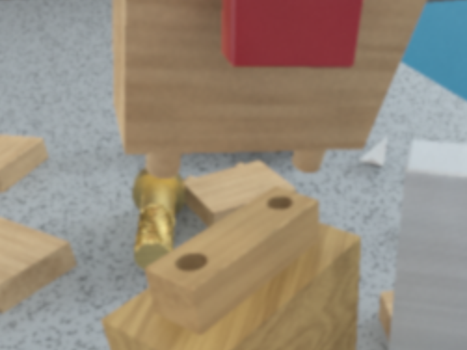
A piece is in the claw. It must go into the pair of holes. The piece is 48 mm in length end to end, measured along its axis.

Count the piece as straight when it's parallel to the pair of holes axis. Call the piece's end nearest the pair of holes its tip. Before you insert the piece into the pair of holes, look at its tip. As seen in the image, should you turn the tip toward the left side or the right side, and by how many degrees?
The right side, 12.9 degrees

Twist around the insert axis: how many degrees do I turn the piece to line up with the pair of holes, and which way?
34.5°, counterclockwise

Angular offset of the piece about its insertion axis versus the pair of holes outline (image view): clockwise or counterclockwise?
clockwise

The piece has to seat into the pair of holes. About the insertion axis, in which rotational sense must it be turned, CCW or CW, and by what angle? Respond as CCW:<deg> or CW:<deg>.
CCW:34.5

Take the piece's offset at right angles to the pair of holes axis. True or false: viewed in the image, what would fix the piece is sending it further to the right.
False

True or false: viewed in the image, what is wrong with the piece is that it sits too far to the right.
True

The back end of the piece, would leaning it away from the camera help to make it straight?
Yes

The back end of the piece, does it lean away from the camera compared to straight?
No

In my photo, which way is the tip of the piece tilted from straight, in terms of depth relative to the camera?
Away from the camera

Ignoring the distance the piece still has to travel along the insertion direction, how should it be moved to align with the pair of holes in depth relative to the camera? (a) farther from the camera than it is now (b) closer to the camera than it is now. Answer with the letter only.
a

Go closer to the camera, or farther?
Farther.

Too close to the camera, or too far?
Too close.
